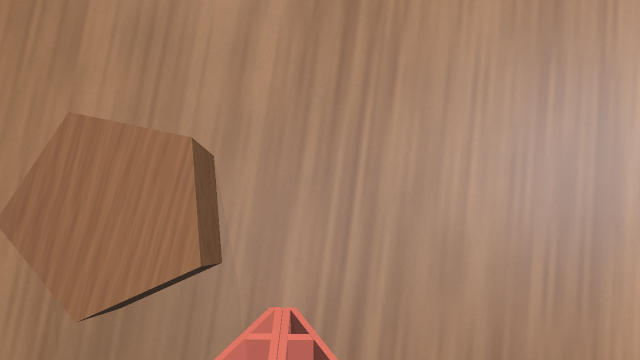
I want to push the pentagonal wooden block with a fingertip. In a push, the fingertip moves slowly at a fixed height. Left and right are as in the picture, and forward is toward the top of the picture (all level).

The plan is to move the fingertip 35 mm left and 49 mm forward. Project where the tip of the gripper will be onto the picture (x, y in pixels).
[167, 157]

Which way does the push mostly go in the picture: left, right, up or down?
up

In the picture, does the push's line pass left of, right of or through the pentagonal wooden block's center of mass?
Right of it

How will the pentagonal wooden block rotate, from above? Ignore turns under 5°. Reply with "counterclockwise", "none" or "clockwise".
counterclockwise
